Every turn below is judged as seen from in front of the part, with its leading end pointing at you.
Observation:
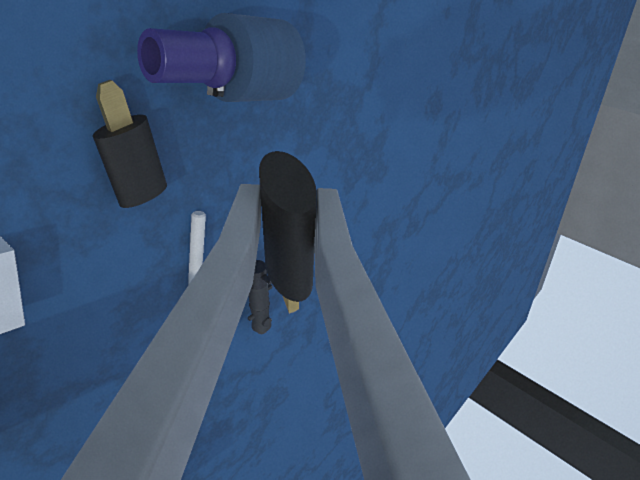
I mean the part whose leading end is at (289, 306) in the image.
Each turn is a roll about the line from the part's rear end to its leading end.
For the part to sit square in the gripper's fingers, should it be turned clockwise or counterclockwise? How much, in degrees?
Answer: counterclockwise, 20°
